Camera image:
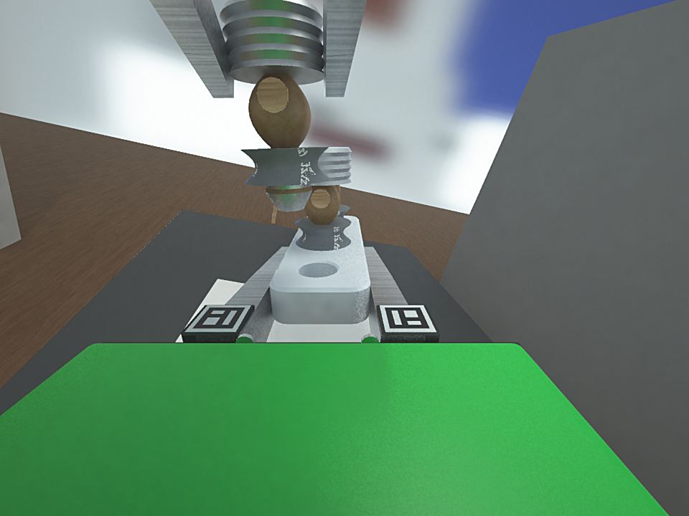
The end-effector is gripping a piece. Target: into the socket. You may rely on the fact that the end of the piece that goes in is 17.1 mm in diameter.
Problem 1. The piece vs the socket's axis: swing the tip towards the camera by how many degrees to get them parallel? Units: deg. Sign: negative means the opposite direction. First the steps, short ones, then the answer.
If it were straight, the piece would be seen about 78° from end-on
It's seen about 78° from end-on
Its back end leans 78 - 78 = 0°
=> 0

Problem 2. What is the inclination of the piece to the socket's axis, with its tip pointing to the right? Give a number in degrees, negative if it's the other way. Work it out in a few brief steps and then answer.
Tip at (291, 208)
50 mm back along its center line: (276, 54)
If it were straight, that would be at (280, 54)
The difference has a component of 3.8 px to the left
At about 3.17 px/mm, that's 3.8 / 3.17 = 1.2 mm
Its back end leans asin(1.2 / 50) = 1° that way, so its tip points to the right
=> 1

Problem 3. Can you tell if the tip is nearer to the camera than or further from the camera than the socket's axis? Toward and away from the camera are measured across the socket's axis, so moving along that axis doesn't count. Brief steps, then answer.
Tip at (291, 208), socket at (317, 268)
Gap along the axis ≈ 28.3 mm
Pushed straight in, it lands at (295, 275)
Its miss has a component of 5.4 px nearer to the camera
Scale that way ≈ 0.94 px/mm
Offset = 5.4 / 0.94 = 5.7 mm
=> Nearer

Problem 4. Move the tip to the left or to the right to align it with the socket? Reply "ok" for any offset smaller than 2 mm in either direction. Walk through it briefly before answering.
Tip at (291, 208), socket at (317, 268)
Gap along the axis ≈ 28.3 mm
Pushed straight in, it lands at (295, 275)
Its miss has a component of 22.5 px to the left
Scale that way ≈ 2.32 px/mm
Offset = 22.5 / 2.32 = 9.7 mm
=> Right

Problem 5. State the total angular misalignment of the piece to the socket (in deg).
1°
